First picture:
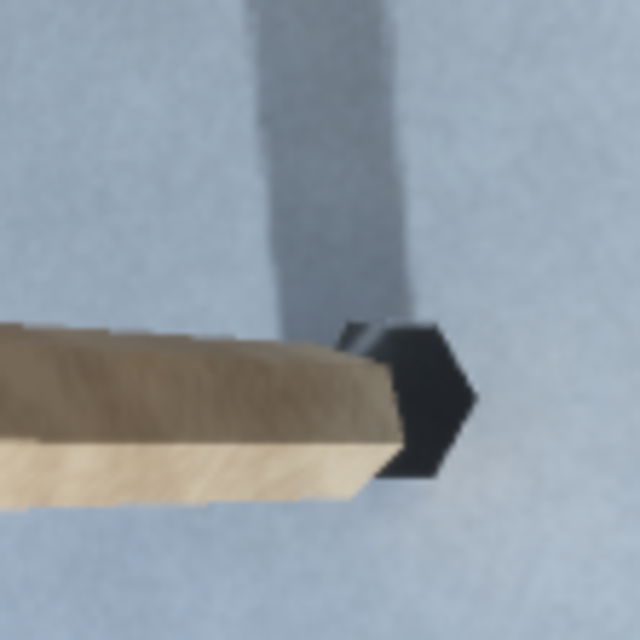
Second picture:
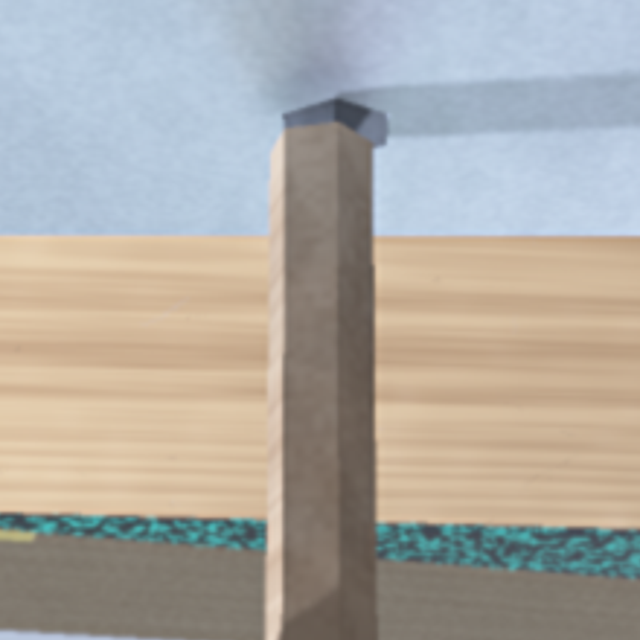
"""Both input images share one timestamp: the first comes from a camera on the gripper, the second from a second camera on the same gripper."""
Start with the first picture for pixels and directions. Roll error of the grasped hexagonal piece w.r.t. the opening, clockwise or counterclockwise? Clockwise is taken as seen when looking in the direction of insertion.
Clockwise
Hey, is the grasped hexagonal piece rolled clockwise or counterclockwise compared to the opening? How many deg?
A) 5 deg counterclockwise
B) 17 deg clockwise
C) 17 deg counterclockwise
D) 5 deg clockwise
B
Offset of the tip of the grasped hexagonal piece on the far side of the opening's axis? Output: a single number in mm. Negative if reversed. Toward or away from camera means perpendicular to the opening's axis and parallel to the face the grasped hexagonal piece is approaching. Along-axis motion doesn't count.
1.8
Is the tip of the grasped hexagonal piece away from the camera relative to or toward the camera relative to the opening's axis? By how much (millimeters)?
1.8 mm away
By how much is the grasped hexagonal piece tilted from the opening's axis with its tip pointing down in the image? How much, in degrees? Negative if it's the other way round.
0
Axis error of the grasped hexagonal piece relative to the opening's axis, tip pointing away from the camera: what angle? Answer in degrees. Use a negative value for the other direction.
0
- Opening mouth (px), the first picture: (391, 399)
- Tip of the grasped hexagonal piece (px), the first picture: (333, 421)
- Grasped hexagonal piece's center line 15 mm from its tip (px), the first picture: (186, 418)
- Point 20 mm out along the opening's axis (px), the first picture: (198, 393)
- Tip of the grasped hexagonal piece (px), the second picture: (321, 148)
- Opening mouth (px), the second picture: (335, 129)
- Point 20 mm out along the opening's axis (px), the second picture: (336, 404)
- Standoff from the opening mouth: 2.4 mm
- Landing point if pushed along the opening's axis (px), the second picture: (321, 116)
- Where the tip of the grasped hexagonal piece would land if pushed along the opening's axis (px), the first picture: (354, 421)
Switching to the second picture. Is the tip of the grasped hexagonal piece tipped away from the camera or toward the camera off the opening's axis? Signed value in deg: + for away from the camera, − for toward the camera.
0
